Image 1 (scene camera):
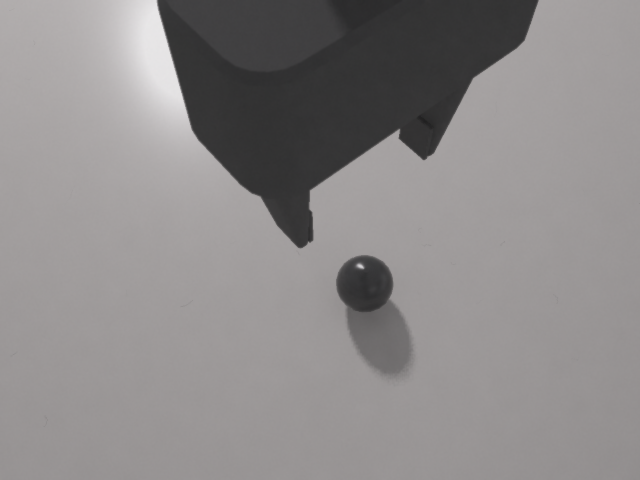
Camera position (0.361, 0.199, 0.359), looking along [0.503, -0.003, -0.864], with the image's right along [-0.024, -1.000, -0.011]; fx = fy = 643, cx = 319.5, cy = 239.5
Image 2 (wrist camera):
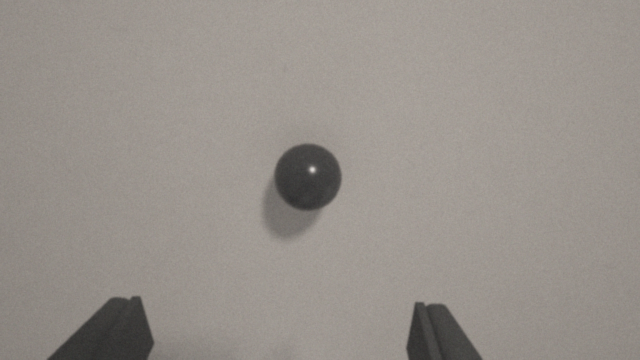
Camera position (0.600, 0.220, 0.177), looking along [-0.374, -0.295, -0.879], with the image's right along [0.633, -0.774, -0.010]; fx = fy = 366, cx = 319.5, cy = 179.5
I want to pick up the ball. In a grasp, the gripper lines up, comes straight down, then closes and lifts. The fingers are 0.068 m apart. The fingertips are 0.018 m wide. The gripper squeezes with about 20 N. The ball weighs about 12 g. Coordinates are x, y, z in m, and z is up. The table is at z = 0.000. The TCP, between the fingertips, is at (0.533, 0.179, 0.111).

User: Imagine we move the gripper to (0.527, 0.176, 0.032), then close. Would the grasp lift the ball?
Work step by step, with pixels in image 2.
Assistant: Open fingertips: (223, 188) and (371, 191)
Their height above the table: 0.032 m
Way in: clear.
The fingers overlap it by 0.002 m from their tips.
They meet a corner or a slope.
That's too steep for friction to hold.
Answer: No.

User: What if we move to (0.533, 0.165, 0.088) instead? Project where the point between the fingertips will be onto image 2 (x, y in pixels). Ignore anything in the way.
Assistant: (320, 282)

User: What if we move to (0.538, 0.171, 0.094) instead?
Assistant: (317, 278)
